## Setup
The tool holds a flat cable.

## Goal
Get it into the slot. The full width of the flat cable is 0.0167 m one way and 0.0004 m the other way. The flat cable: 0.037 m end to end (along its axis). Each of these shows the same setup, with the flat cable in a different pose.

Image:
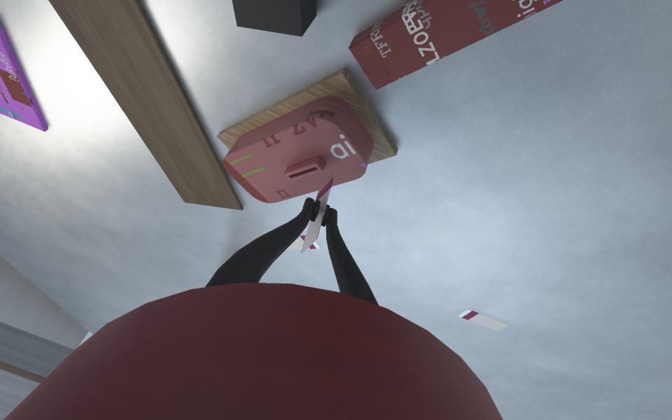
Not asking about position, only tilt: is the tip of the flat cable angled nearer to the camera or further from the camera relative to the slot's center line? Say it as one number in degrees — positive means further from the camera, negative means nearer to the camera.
-0.5
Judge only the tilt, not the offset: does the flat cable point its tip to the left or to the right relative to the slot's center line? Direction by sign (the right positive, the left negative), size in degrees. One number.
-5.1
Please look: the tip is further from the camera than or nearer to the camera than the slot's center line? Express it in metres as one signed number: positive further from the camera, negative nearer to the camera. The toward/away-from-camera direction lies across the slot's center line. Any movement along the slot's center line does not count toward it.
-0.007
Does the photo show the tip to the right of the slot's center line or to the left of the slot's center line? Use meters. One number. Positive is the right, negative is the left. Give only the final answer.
0.012
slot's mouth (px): (302, 173)
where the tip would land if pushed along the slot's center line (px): (329, 174)
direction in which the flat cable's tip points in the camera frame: [0.18, -0.79, 0.59]
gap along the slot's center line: 0.004 m

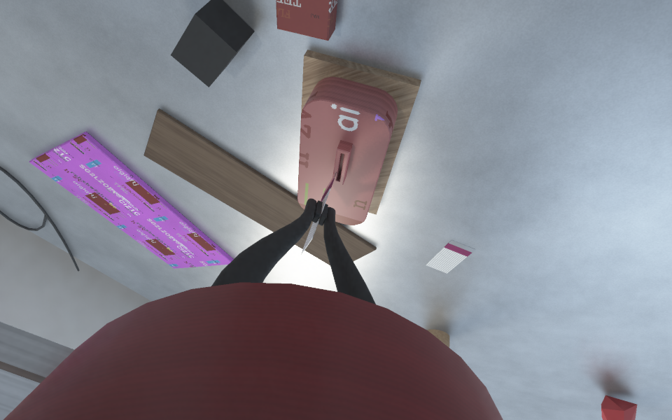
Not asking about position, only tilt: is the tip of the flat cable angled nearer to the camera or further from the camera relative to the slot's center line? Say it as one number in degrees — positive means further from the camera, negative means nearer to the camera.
-1.3
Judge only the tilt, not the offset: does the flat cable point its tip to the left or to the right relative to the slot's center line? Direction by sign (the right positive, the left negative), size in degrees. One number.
-1.0
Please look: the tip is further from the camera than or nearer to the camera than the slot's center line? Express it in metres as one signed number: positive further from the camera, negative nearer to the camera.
0.010
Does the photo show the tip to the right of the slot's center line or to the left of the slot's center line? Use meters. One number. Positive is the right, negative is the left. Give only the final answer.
-0.002
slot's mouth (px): (340, 168)
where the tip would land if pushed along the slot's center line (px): (331, 179)
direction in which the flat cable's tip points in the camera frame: [0.25, -0.77, 0.59]
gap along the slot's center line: 0.001 m

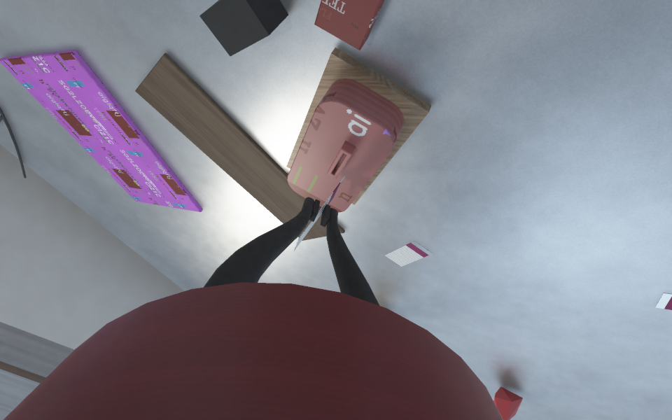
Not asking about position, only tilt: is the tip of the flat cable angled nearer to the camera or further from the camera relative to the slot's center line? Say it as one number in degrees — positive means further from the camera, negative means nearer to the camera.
-6.6
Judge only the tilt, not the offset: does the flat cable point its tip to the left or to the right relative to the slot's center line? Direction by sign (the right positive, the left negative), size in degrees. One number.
8.0
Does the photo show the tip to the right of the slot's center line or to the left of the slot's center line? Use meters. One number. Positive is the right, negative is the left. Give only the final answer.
0.005
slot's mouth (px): (338, 164)
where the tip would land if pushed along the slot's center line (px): (348, 168)
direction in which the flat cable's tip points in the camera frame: [0.51, -0.73, 0.46]
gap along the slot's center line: 0.011 m

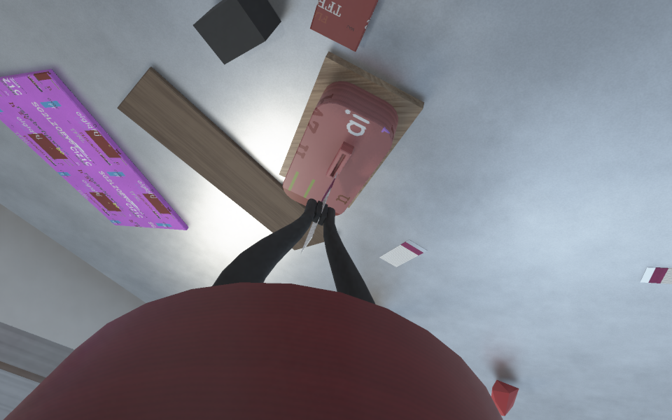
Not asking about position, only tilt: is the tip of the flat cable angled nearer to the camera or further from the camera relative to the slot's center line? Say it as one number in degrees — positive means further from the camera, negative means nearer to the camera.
0.0
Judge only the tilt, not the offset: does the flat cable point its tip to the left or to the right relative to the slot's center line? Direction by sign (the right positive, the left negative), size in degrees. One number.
0.0
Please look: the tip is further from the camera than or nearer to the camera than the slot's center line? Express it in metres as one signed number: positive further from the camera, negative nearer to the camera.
0.000
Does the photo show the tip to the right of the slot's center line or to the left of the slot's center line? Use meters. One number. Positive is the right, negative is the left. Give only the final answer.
0.000
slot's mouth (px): (337, 166)
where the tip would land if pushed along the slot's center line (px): (337, 166)
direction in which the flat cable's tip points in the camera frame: [0.26, -0.75, 0.61]
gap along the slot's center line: 0.012 m

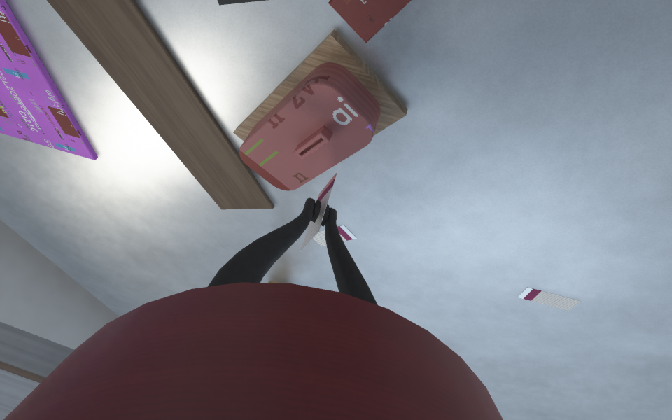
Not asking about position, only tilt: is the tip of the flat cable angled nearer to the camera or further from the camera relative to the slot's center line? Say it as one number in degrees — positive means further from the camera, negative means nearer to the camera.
7.8
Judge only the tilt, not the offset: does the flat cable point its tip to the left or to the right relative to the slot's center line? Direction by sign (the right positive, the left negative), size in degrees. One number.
-2.4
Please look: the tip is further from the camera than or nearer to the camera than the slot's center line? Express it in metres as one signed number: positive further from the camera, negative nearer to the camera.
0.005
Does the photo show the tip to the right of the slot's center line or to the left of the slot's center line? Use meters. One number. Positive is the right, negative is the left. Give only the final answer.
0.015
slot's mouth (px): (310, 147)
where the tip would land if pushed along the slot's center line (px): (334, 166)
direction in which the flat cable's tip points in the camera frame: [0.18, -0.69, 0.70]
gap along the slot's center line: 0.012 m

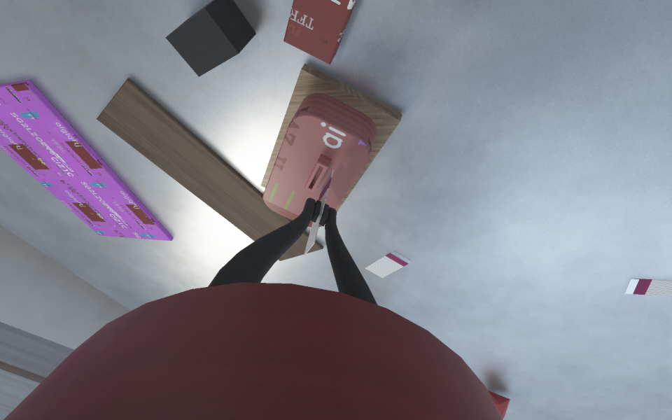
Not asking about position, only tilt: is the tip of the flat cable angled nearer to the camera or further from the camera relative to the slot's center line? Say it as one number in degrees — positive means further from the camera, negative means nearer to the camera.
-6.6
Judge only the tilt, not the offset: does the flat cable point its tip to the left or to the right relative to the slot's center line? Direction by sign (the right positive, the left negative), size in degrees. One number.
-6.1
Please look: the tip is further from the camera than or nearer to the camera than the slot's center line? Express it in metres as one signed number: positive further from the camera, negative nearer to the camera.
-0.006
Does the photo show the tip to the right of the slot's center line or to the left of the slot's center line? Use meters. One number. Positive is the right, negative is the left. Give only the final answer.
0.005
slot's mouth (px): (315, 178)
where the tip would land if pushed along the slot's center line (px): (329, 175)
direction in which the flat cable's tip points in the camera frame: [0.19, -0.84, 0.52]
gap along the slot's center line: 0.003 m

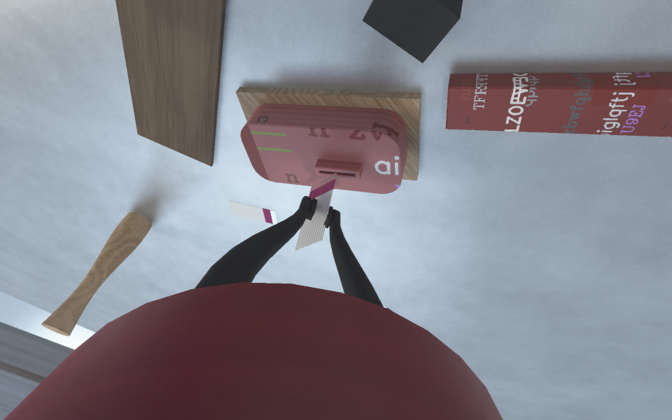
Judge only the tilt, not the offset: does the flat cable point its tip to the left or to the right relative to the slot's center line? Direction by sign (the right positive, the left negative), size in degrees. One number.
-6.8
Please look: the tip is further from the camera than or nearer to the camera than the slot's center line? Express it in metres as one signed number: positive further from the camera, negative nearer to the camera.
0.002
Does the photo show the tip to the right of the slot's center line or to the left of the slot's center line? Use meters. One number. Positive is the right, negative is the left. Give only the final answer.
-0.005
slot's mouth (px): (337, 173)
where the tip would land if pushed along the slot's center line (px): (326, 172)
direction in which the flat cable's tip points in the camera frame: [0.15, -0.78, 0.61]
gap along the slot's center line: 0.005 m

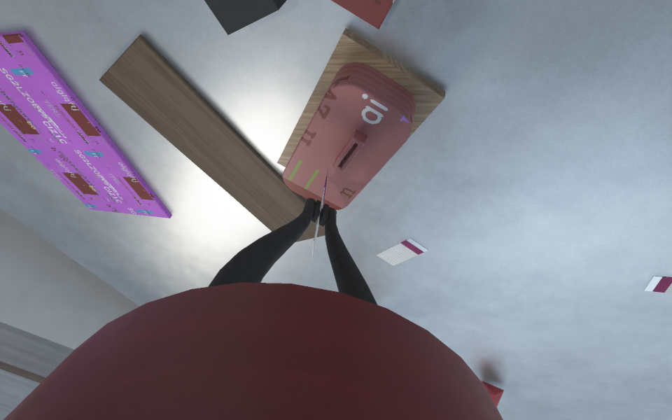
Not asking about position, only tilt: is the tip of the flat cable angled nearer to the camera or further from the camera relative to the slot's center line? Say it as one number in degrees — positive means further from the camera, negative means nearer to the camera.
-3.7
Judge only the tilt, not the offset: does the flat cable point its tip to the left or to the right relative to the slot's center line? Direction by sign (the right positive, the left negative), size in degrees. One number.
-8.5
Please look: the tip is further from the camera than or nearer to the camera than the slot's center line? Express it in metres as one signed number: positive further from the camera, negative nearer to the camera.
0.014
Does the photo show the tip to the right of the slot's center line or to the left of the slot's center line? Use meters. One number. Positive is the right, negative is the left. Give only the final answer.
-0.005
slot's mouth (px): (347, 156)
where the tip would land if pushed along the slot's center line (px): (330, 171)
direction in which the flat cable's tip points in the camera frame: [0.14, -0.83, 0.54]
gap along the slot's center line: 0.006 m
